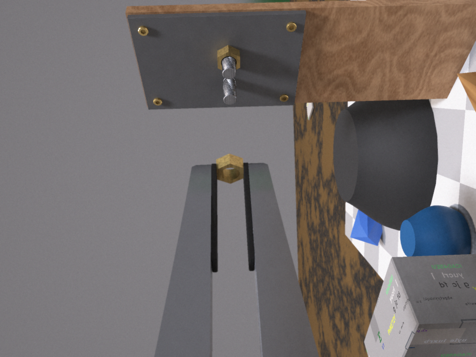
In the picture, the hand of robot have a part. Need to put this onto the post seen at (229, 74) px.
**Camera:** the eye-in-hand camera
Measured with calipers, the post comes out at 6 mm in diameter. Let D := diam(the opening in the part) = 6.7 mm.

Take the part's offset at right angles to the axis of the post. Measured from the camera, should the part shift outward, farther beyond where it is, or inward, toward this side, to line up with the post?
Inward
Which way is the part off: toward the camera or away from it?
Away from the camera, 6.4 mm.
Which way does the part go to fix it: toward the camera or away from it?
Toward the camera, 6.4 mm.
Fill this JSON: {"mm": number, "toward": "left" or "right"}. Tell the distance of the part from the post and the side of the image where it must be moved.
{"mm": 1.1, "toward": "right"}
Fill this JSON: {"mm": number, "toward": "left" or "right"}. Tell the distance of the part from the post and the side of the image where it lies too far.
{"mm": 1.1, "toward": "left"}
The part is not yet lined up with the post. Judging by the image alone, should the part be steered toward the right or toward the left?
Toward the right
